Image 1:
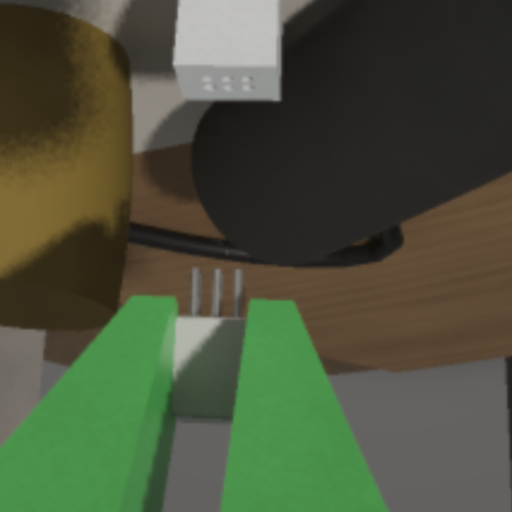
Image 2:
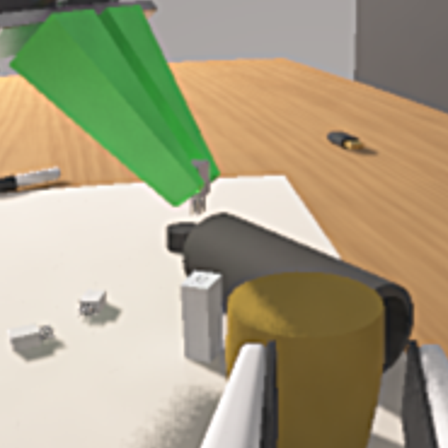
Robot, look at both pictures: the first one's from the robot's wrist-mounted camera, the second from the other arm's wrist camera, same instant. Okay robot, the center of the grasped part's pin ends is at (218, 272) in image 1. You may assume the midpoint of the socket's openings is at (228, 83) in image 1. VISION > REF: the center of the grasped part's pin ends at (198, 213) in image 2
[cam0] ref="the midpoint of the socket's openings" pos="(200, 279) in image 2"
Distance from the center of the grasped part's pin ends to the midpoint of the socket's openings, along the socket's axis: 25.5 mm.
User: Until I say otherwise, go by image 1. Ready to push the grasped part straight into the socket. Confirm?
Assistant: Yes. It's lined up and straight, so push it straight in.
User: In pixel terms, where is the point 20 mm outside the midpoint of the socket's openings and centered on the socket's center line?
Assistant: (220, 229)
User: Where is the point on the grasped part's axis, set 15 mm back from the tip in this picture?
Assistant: (213, 393)
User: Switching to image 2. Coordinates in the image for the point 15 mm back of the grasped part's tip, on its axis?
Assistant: (196, 171)
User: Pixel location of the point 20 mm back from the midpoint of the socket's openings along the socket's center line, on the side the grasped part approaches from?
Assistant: (198, 227)
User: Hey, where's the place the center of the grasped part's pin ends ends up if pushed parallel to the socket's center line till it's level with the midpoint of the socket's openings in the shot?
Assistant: (200, 279)
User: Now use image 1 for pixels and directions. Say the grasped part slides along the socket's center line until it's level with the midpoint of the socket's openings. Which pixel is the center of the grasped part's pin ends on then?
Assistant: (227, 83)
